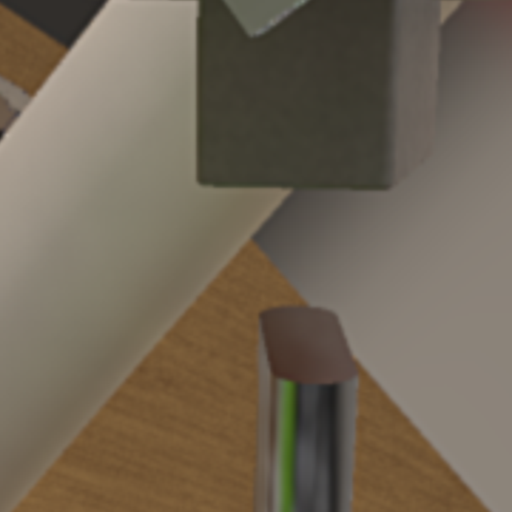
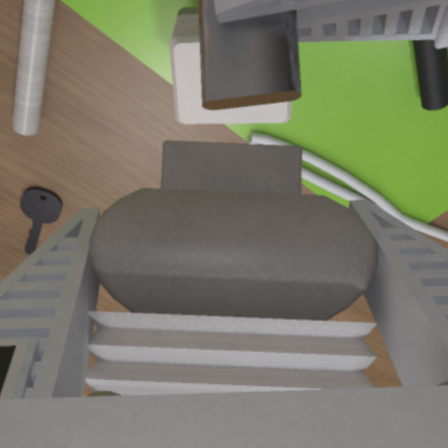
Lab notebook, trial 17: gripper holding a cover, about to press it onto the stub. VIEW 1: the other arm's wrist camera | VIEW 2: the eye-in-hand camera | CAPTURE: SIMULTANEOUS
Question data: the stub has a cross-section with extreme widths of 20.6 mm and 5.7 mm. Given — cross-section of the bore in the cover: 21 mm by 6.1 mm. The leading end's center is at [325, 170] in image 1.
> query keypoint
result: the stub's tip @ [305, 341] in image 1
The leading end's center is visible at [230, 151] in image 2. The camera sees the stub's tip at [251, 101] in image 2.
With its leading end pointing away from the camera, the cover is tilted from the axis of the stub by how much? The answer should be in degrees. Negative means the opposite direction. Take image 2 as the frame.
-1

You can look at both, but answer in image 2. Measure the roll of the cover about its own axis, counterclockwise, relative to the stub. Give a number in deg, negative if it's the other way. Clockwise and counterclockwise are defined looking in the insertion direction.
-14

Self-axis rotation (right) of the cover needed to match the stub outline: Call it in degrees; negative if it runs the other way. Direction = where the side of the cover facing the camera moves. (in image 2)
-14

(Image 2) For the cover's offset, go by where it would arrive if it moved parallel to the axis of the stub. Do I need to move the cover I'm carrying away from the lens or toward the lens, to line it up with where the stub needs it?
I need to move it away from the lens.

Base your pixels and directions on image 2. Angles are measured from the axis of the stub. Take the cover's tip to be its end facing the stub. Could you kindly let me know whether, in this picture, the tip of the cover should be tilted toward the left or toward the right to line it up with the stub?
The tip should be tilted toward the left.

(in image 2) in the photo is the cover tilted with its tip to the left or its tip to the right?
right
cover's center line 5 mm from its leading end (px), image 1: [327, 92]
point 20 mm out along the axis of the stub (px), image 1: [316, 31]
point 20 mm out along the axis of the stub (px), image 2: [255, 195]
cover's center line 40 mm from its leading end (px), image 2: [223, 351]
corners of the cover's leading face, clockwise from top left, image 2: [162, 139], [303, 145], [292, 162], [164, 157]
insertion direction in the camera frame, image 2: [-0.03, -0.99, 0.14]
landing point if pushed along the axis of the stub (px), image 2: [228, 101]
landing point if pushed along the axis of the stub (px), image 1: [319, 325]
